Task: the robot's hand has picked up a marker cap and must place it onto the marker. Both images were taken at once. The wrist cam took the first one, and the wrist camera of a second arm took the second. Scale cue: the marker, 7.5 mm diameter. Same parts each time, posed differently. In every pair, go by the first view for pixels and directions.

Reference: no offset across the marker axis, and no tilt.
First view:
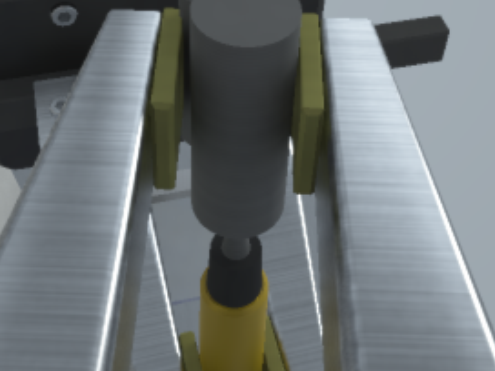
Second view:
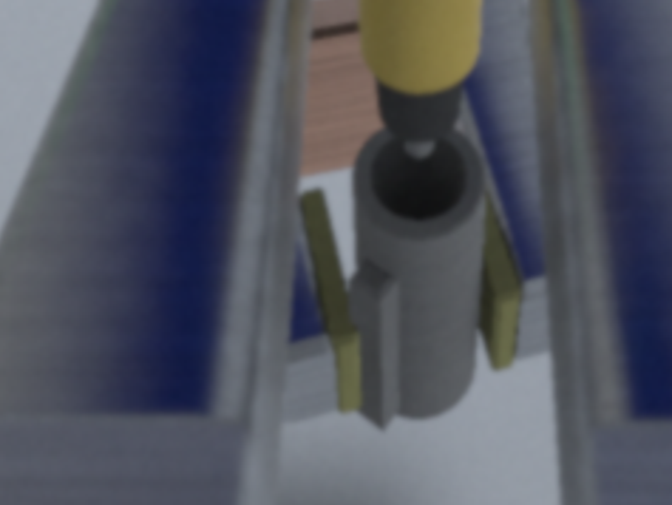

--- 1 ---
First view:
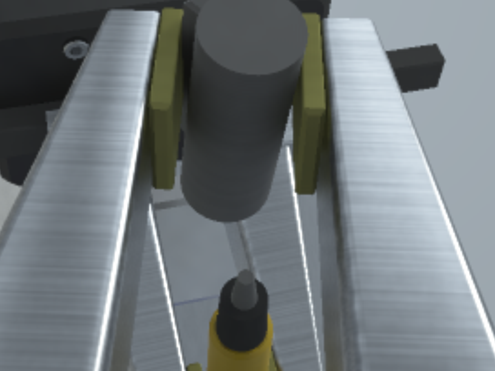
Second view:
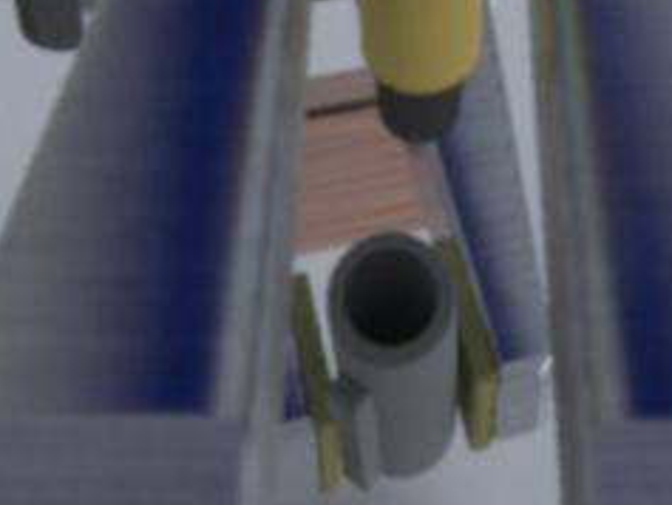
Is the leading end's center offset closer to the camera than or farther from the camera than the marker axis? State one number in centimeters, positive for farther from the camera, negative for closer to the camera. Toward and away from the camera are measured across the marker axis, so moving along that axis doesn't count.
0.35
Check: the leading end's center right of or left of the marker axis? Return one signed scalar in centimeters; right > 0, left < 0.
-0.36
